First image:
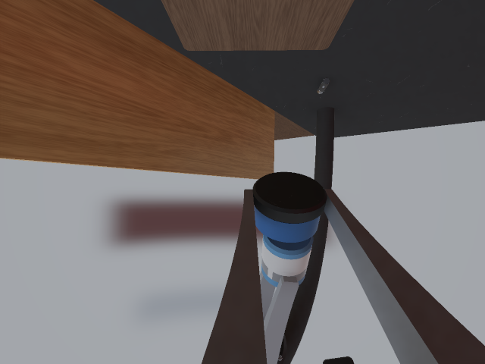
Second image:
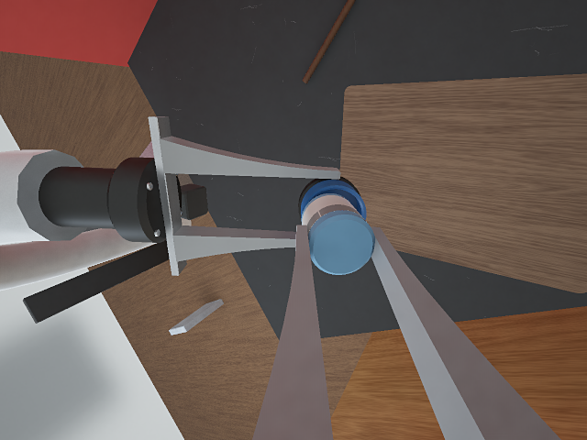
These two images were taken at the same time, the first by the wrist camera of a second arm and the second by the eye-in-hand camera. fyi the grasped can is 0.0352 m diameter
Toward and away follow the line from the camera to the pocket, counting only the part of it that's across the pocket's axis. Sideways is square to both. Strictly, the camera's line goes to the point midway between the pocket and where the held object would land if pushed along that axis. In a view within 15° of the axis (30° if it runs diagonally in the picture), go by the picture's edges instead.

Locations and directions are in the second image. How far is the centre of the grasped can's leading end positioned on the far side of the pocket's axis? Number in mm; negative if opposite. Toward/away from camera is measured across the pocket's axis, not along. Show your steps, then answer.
The second image: leading end at (327, 218), pocket at (334, 216)
The first image: leading end at (288, 232), pocket at (285, 219)
Let g be the gap along the axis, d the offset away from the second image's camera, and s the offset to the right in the second image
s ≈ -4.3 mm
In the second image it looks -0.8 mm out along the axis: 0.39 g + 0.92 d + 0.03 s = -0.8
In the first image it looks 9.1 mm out along the axis: 0.77 g - 0.13 d - 0.63 s = 9.1
Solving: g = 7.6 mm, d = -4.0 mm
=> -4.0
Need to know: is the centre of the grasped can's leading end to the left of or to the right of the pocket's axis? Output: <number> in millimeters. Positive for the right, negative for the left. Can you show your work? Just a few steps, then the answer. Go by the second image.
Leading end at (327, 218), pocket at (334, 216)
Gap along the axis ≈ 7.6 mm
Pushed straight in, it lands at (326, 214)
Its miss has a component of 6.4 px to the left
Scale that way ≈ 1.47 px/mm
Offset = 6.4 / 1.47 = 4.4 mm
=> -4.4
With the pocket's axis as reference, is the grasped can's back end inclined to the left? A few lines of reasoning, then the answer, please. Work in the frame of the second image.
Leading end at (327, 218)
30 mm back along its center line: (337, 237)
If it were straight, that would be at (334, 237)
The difference has a component of 2.6 px to the right
At about 1.8 px/mm, that's 2.6 / 1.8 = 1.4 mm
Its back end leans asin(1.4 / 30) = 3° that way, so its leading end points to the left
=> no
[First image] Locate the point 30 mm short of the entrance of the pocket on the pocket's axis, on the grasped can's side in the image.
(281, 248)
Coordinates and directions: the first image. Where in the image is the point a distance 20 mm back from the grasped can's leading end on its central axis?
(285, 251)
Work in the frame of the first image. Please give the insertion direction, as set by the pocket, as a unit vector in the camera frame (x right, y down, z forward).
[0.00, -0.85, -0.52]
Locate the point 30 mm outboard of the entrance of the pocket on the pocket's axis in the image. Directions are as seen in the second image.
(342, 235)
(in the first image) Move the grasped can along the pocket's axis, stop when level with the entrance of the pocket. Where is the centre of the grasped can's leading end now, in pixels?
(289, 224)
